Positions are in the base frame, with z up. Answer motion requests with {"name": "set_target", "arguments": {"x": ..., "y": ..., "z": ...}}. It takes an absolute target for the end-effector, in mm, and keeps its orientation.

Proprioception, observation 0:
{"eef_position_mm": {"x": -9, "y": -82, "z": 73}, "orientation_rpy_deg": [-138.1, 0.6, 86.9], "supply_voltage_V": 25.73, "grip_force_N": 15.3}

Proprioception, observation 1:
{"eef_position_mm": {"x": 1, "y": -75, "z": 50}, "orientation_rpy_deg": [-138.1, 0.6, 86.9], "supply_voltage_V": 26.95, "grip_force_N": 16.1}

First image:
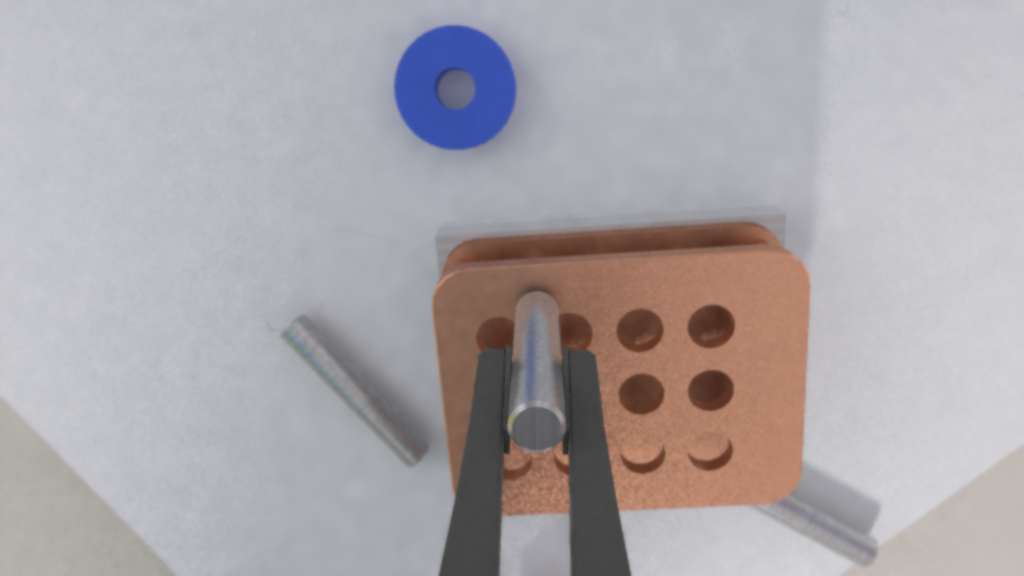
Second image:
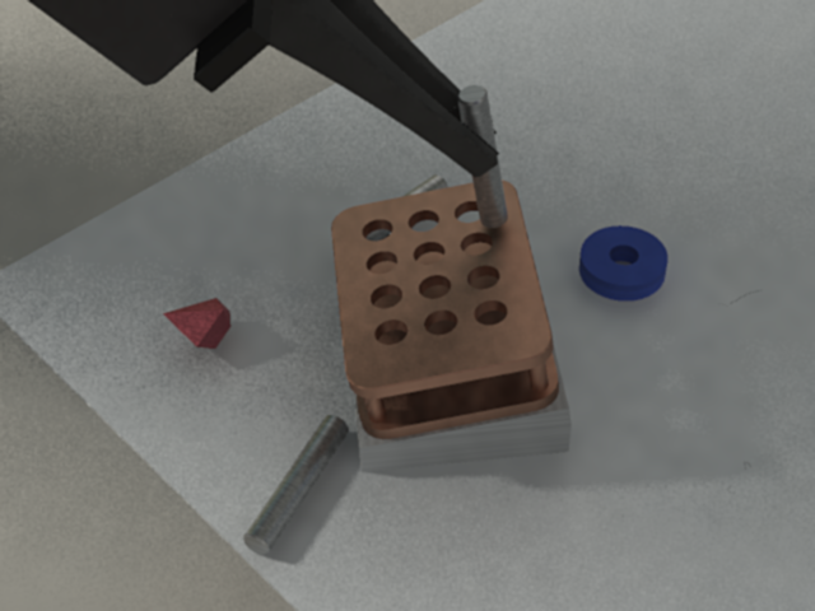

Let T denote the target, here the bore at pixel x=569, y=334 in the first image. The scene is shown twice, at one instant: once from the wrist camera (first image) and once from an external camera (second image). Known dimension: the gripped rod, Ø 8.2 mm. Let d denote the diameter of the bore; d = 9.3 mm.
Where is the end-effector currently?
{"x": 1, "y": -75, "z": 50}

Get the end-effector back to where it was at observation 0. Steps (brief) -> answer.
Now at {"x": 1, "y": -75, "z": 50}
Move by {"x": -10, "y": -7, "z": 23}
x: 1 - 10 = -9
y: -75 - 7 = -82
z: 50 + 23 = 73
So: {"name": "set_target", "arguments": {"x": -9, "y": -82, "z": 73}}
